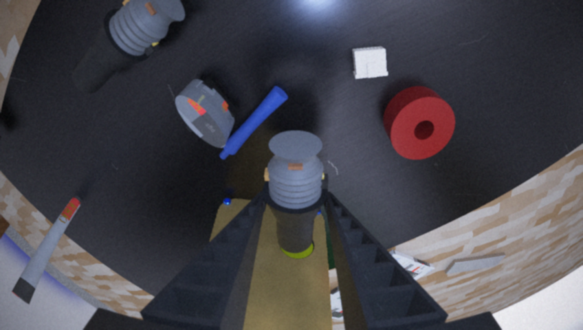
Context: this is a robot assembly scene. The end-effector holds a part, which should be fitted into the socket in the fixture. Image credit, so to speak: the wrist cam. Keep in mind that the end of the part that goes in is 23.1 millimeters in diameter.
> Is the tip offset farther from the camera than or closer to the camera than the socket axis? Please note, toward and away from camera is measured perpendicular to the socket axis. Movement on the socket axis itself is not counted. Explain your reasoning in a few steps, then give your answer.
Tip at (294, 239), socket at (296, 243)
Gap along the axis ≈ 7.8 mm
Pushed straight in, it lands at (293, 246)
Its miss has a component of 3.1 px closer to the camera
Scale that way ≈ 1.17 px/mm
Offset = 3.1 / 1.17 = 2.6 mm
Final answer: closer
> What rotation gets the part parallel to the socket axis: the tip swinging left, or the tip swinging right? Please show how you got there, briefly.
Tip at (294, 239)
50 mm back along its center line: (295, 182)
If it were straight, that would be at (308, 183)
The difference has a component of 12.6 px left
At about 1.89 px/mm, that's 12.6 / 1.89 = 6.7 mm
Its back end leans asin(6.7 / 50) = 8° that way, so its tip points right
Final answer: left
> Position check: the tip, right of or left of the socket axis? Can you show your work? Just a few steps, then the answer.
Tip at (294, 239), socket at (296, 243)
Gap along the axis ≈ 7.8 mm
Pushed straight in, it lands at (293, 246)
Its miss has a component of 2.9 px left
Scale that way ≈ 1.46 px/mm
Offset = 2.9 / 1.46 = 2.0 mm
Final answer: left
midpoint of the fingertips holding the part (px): (295, 196)
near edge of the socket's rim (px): (293, 257)
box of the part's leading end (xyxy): [278, 227, 311, 253]
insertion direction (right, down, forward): [-0.13, 0.79, 0.60]
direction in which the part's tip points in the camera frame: [0.00, 0.80, 0.60]
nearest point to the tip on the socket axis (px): (298, 237)
